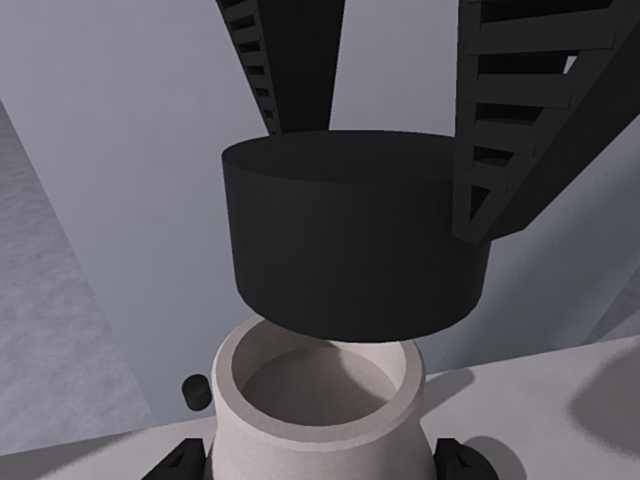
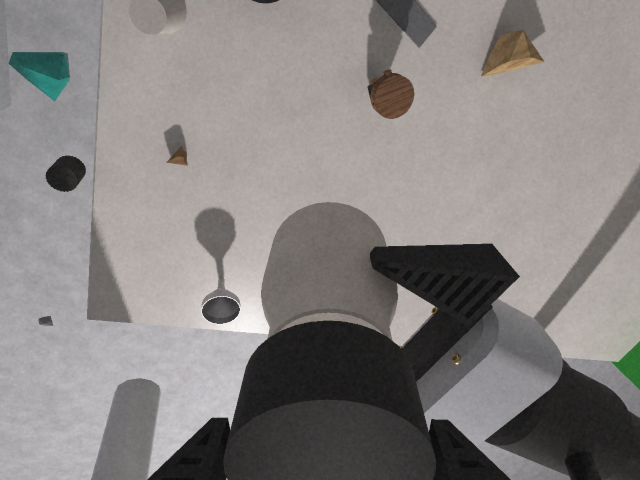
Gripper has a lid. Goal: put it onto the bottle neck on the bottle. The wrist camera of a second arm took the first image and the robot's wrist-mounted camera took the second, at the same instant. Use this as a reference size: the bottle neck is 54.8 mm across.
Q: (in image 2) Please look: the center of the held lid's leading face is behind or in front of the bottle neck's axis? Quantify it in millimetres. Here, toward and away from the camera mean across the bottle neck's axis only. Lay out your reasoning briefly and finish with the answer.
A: Image 2: leading end at [328, 386], bottle neck at [329, 362]
Image 1: leading end at [355, 267], bottle neck at [318, 353]
Let g be the gap along the axis, d the offset away from image 2's camera, and s the offset to the right in image 2
s ≈ -0.3 mm
In image 2 it looks 8.0 mm out along the axis: 0.72 g + 0.7 d = 8.0
In image 1 it looks 20.8 mm out along the axis: 0.76 g - 0.34 d - 0.55 s = 20.8
Solving: g = 22.1 mm, d = -11.3 mm
=> 11.3 mm in front
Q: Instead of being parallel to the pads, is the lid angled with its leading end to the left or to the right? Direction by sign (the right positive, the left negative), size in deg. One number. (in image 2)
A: 0
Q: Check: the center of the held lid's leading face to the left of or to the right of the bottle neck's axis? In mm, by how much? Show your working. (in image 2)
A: Leading end at [328, 386], bottle neck at [329, 362]
Gap along the axis ≈ 22.1 mm
Pushed straight on, it lands at [328, 341]
Its miss has a component of 0.7 px to the left
Scale that way ≈ 2.44 px/mm
Offset = 0.7 / 2.44 = 0.3 mm
=> 0.3 mm left
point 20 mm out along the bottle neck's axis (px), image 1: [317, 287]
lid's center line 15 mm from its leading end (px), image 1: [357, 211]
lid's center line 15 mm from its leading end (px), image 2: [329, 424]
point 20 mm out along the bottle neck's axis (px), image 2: [329, 403]
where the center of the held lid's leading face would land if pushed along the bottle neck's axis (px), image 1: [353, 338]
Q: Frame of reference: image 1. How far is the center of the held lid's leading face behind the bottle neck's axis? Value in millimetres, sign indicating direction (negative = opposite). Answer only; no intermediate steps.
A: 6.7
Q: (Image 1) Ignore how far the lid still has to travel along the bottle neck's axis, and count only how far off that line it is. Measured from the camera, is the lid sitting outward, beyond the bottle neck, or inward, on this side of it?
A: Outward
